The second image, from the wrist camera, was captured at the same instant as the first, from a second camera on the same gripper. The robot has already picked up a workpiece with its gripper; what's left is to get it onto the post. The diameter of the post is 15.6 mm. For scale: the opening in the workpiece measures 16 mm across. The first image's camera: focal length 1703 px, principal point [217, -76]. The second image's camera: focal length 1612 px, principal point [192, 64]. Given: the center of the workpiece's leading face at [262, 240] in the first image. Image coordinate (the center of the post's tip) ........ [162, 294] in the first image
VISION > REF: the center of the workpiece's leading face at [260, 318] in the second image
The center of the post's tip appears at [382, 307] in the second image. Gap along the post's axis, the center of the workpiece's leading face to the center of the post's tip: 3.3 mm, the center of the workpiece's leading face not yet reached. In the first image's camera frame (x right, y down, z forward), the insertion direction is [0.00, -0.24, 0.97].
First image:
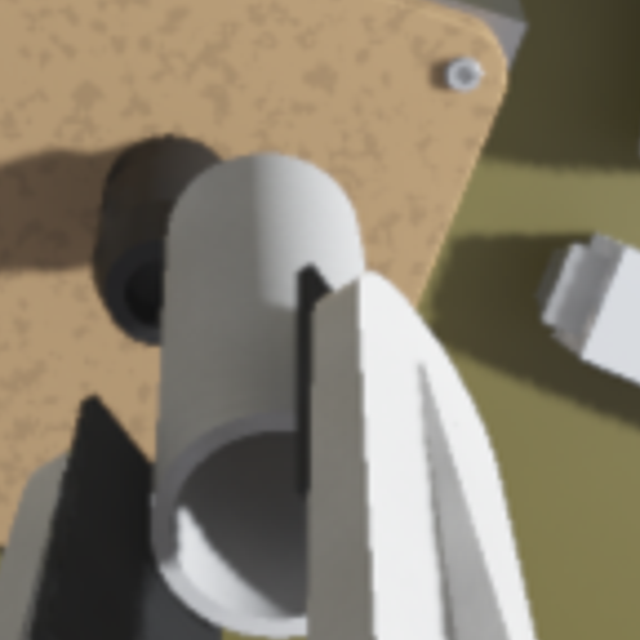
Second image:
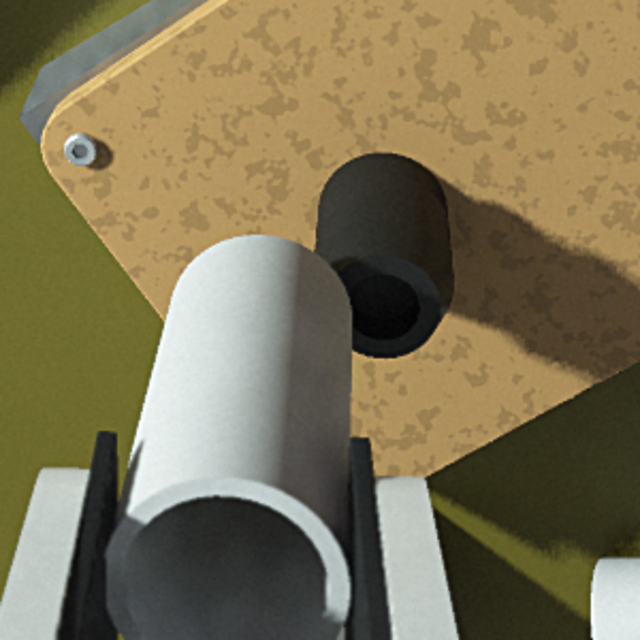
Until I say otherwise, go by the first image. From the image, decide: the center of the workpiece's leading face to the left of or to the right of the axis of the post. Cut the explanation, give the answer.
right

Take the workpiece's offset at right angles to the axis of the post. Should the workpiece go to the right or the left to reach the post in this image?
The left

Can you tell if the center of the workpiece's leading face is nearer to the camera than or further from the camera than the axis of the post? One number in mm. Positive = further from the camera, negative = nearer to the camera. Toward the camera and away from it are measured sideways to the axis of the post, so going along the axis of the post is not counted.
-8

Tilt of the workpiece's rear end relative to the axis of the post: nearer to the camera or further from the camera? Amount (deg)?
further, 1.5°
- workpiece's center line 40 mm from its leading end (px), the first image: [276, 470]
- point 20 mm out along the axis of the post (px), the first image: [155, 393]
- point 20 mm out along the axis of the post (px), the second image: [382, 403]
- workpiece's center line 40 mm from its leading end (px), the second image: [232, 534]
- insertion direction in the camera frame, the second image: [0.11, -0.31, 0.94]
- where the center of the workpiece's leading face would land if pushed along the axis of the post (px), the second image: [263, 304]
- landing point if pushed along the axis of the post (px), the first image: [261, 226]
